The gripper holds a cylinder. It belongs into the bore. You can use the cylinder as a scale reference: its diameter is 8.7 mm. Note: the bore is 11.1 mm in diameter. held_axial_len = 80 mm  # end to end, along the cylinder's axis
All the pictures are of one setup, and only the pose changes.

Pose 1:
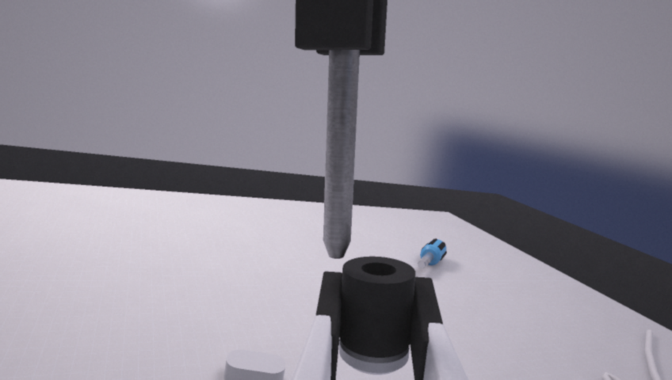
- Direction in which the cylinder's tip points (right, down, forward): [-0.03, 0.97, 0.22]

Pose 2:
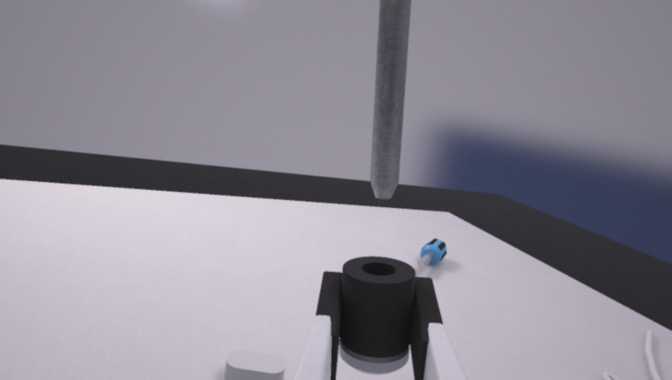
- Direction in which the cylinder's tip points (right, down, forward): [-0.03, 0.97, 0.22]

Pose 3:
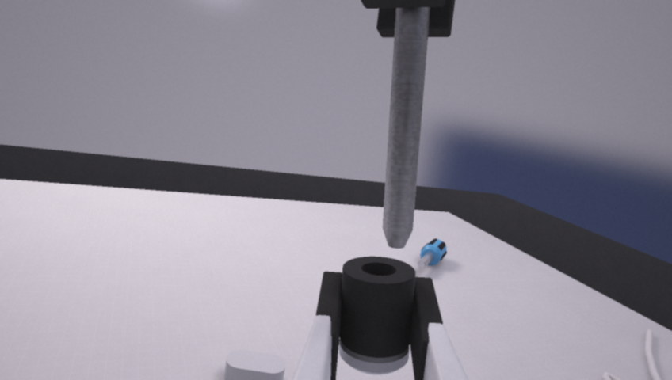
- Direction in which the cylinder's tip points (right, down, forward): [-0.03, 0.97, 0.22]

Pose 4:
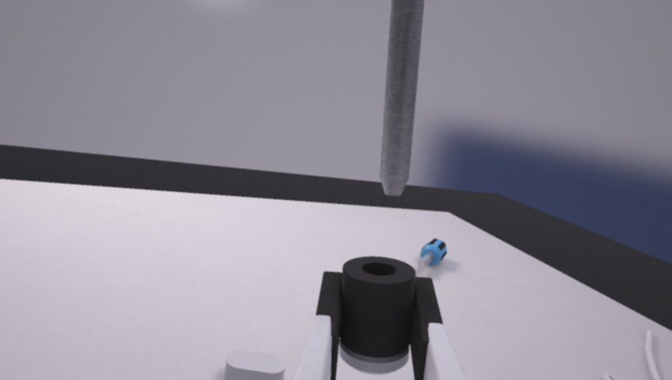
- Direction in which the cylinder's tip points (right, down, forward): [-0.03, 0.96, 0.29]

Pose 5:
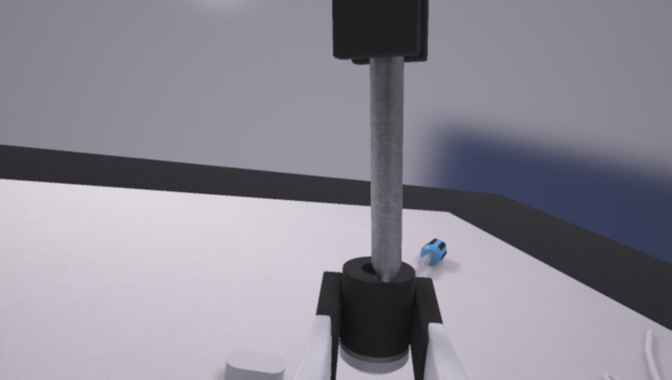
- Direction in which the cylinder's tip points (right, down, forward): [0.03, 0.96, 0.28]

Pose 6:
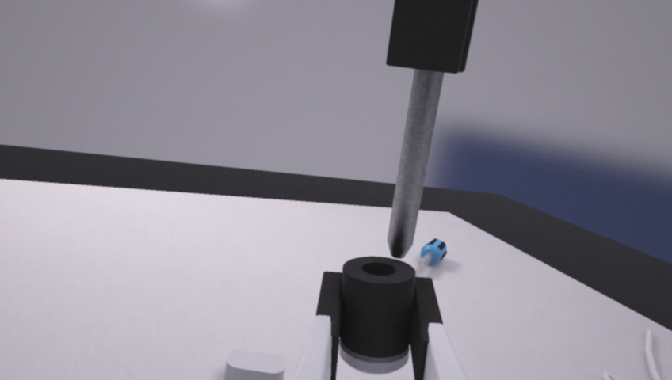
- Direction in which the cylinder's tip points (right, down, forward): [-0.10, 0.94, 0.33]

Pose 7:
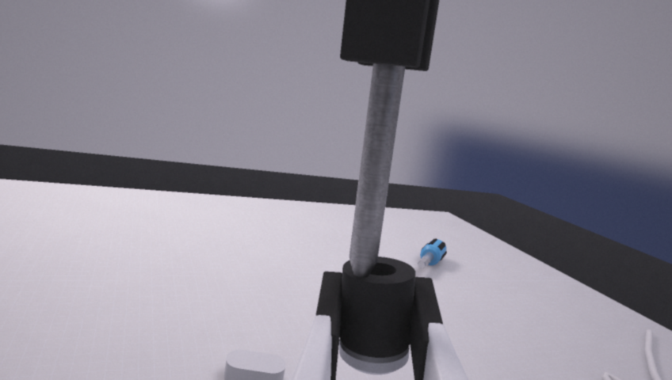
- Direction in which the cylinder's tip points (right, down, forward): [-0.11, 0.96, 0.25]
